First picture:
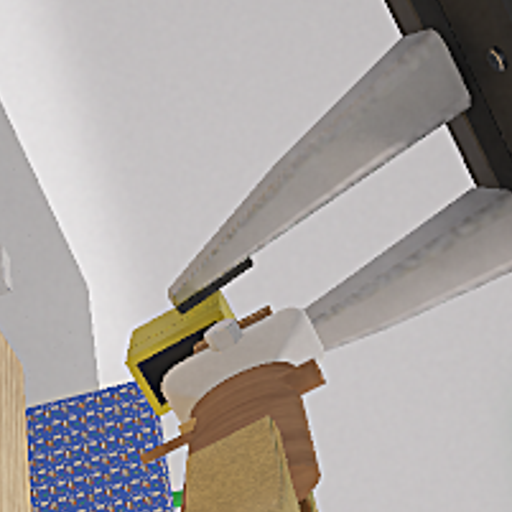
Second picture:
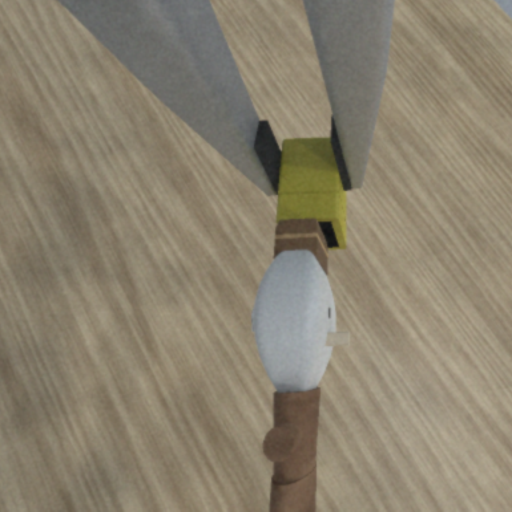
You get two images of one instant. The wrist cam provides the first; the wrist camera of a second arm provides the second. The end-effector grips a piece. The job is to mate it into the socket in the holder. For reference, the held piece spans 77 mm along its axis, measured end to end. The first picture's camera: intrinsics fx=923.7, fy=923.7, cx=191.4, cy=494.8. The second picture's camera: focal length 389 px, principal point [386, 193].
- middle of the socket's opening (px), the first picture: [188, 364]
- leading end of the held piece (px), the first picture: [240, 339]
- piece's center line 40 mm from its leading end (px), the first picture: [243, 408]
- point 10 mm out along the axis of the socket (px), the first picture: [188, 378]
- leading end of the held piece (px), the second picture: [304, 230]
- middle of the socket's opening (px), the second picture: [314, 236]
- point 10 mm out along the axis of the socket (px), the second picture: [313, 273]
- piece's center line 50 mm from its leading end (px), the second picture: [294, 491]
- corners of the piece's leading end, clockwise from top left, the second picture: [280, 219], [315, 218], [325, 239], [294, 240]
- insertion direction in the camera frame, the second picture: [-0.05, -0.90, 0.44]
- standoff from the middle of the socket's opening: 3 mm
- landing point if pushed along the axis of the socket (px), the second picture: [305, 217]
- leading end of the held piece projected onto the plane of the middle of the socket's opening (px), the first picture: [240, 335]
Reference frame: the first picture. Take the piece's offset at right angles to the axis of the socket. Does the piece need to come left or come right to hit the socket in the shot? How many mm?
Left, 12 mm
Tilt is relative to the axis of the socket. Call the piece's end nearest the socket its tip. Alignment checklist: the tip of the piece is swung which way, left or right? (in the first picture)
right
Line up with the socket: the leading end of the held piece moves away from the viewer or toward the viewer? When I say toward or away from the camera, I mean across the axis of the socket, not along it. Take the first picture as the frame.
away
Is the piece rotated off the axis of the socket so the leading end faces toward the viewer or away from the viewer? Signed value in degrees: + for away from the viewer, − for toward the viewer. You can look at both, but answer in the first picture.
-1
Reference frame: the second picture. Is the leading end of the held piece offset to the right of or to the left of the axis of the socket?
left
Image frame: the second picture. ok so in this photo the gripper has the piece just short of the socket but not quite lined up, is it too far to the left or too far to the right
too far to the left
